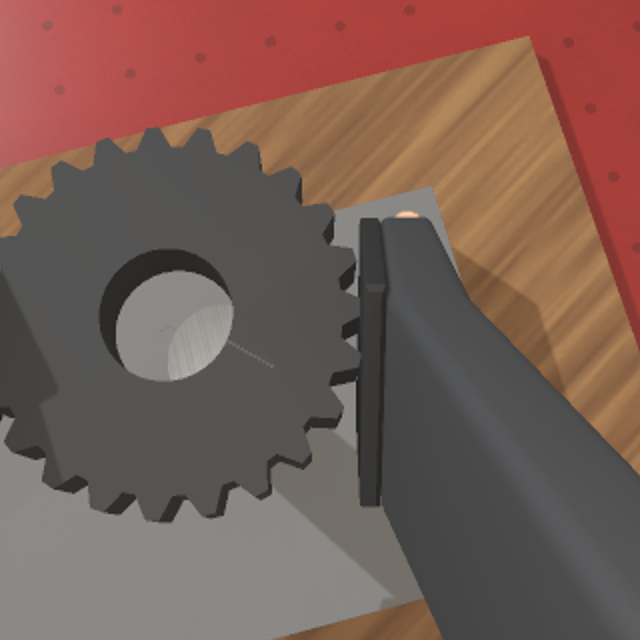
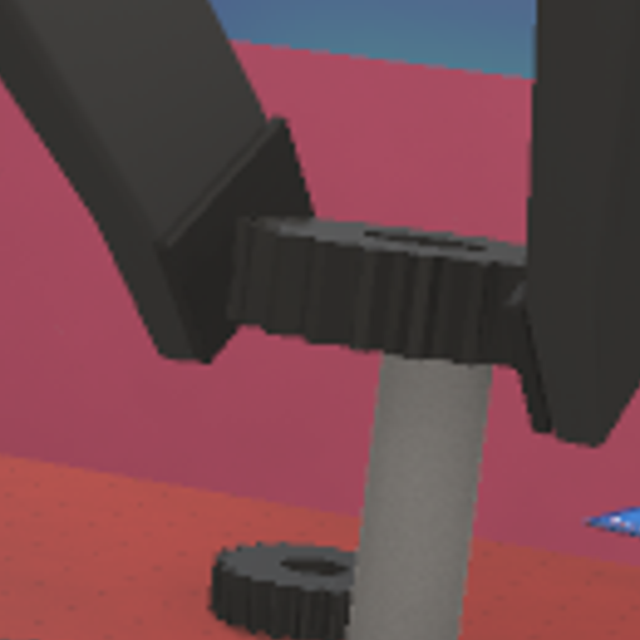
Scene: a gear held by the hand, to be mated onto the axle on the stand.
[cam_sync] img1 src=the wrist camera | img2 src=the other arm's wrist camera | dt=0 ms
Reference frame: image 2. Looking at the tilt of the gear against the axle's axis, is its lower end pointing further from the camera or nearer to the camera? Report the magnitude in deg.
0 degrees

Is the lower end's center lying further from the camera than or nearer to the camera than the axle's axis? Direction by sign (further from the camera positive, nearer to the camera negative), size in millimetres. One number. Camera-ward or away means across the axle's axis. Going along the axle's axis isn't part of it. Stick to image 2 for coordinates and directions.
4.8
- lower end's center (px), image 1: (177, 331)
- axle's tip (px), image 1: (222, 358)
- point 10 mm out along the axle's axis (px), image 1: (214, 342)
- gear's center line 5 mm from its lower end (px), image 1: (171, 323)
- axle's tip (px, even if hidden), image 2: (439, 346)
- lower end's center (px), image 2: (412, 335)
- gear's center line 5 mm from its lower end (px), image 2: (418, 288)
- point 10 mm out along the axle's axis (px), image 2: (451, 249)
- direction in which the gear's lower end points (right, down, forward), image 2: [-0.13, 0.99, 0.09]
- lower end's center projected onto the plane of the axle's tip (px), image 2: (412, 337)
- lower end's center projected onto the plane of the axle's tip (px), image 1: (177, 332)
